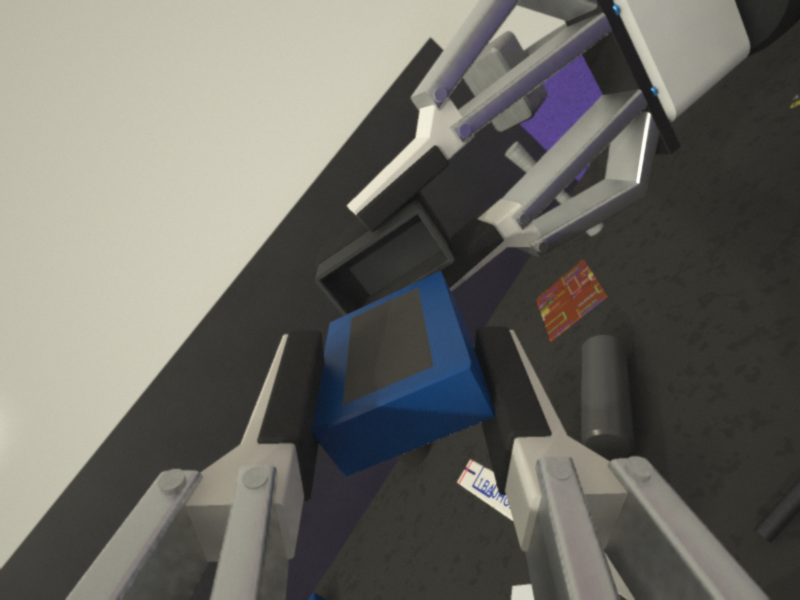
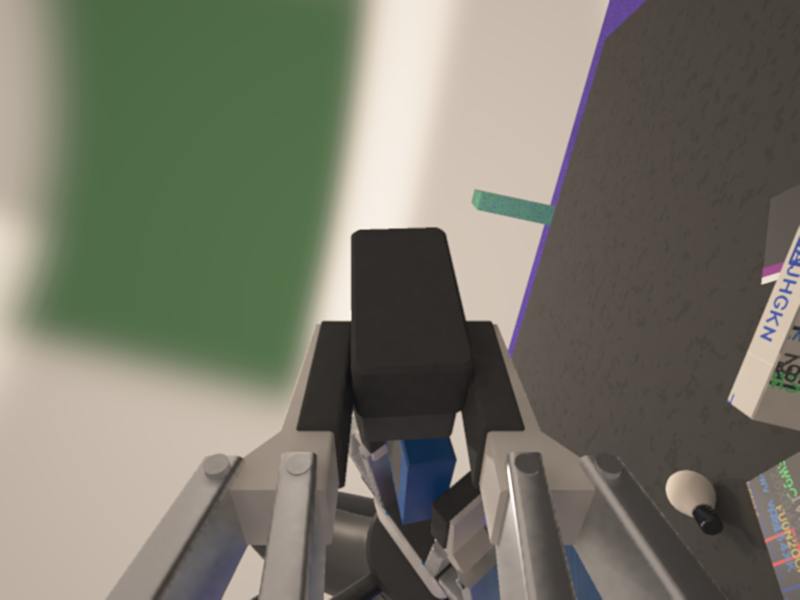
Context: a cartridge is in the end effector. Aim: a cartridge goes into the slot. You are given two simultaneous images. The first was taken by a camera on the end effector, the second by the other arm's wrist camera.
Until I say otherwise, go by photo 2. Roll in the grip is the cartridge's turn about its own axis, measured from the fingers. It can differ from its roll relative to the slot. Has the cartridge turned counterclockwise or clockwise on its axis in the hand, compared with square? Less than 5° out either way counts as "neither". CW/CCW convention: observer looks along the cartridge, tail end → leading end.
counterclockwise
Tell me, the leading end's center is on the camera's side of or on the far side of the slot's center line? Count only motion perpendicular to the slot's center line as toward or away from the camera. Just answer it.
far side
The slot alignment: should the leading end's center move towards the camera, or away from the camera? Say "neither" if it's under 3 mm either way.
neither
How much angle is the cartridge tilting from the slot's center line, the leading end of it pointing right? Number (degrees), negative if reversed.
0.0
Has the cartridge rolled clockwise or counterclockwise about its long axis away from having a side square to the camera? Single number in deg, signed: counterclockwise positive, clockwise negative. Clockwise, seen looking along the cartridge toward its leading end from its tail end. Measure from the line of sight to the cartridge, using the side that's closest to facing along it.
-18.9
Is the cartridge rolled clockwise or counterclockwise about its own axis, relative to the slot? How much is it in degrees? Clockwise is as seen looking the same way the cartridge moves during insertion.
7.9° clockwise
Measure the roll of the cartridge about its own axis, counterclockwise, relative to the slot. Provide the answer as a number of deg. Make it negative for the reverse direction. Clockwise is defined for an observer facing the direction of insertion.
-7.9
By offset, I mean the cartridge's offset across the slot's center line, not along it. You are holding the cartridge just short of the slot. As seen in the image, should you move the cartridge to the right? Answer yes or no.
No
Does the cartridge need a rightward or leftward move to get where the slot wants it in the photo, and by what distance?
Leftward, 6.4 mm
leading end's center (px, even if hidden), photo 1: (395, 316)
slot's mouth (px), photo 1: (384, 270)
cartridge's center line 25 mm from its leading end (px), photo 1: (398, 357)
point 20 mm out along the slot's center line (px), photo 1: (385, 292)
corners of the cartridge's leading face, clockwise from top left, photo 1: (333, 322), (439, 273), (457, 310), (355, 356)
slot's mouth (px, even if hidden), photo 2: (401, 367)
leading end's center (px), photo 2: (417, 409)
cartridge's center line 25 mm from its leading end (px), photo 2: (414, 442)
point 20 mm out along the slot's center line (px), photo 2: (399, 401)
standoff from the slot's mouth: 26.6 mm
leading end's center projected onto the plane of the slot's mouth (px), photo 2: (422, 364)
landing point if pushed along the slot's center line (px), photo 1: (392, 284)
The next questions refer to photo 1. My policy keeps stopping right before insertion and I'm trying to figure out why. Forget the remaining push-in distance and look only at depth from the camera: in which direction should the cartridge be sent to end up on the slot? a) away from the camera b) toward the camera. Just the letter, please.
b
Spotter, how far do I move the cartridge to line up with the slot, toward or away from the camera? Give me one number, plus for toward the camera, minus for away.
+5.9 mm
